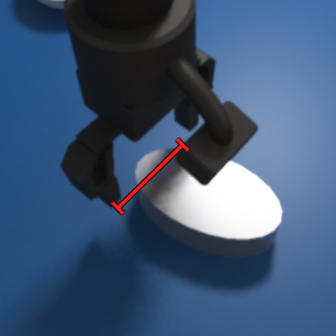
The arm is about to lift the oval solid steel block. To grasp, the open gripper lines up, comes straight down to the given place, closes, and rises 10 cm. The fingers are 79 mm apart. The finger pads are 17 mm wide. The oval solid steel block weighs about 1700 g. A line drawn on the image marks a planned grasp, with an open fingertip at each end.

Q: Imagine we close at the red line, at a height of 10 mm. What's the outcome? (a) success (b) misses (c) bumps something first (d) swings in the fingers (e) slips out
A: e
